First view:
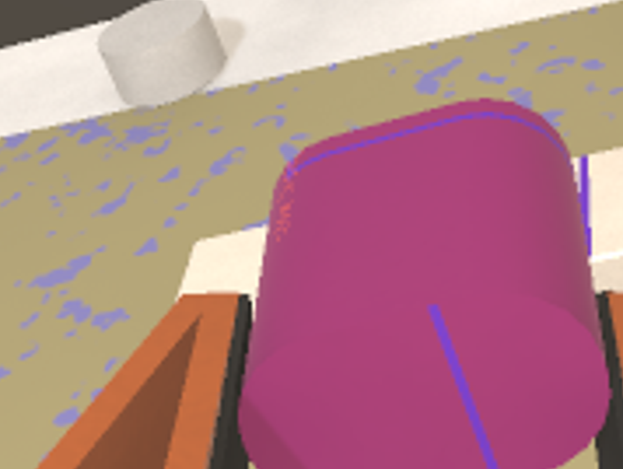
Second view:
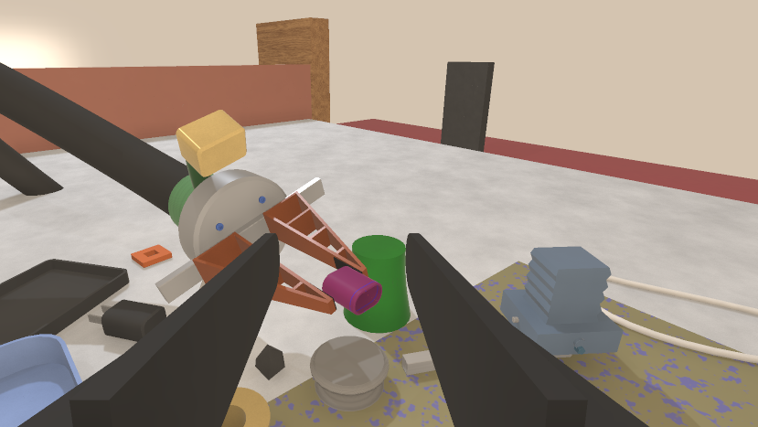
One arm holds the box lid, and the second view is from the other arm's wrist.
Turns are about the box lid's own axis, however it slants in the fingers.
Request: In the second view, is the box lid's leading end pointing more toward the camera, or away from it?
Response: toward
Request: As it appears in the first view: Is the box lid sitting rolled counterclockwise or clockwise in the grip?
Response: counterclockwise
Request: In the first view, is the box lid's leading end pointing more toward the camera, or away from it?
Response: away
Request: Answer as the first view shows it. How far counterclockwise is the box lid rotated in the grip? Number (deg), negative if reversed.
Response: 17.3
